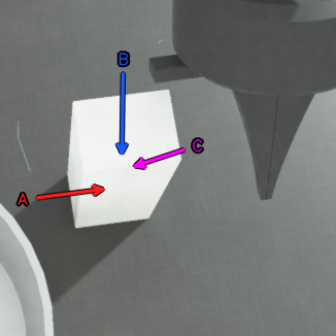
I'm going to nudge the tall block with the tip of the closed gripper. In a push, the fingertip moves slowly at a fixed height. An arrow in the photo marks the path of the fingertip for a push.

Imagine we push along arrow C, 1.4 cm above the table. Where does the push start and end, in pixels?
From [183, 149] to [135, 165]

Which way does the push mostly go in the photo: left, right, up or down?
left

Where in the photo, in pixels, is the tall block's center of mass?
[115, 167]

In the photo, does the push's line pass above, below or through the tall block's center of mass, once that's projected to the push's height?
Above it

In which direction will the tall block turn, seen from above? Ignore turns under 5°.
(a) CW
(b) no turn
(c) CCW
c
